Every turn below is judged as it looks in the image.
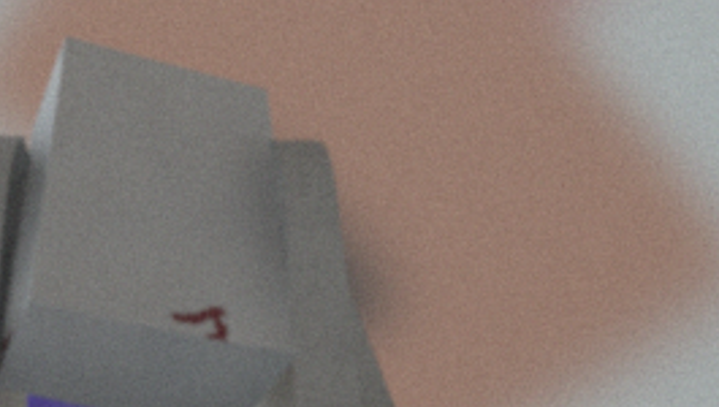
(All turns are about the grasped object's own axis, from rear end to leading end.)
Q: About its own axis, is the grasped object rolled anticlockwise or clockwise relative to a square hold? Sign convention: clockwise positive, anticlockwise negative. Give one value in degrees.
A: 18
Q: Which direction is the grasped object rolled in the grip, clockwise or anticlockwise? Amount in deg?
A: clockwise, 18 degrees
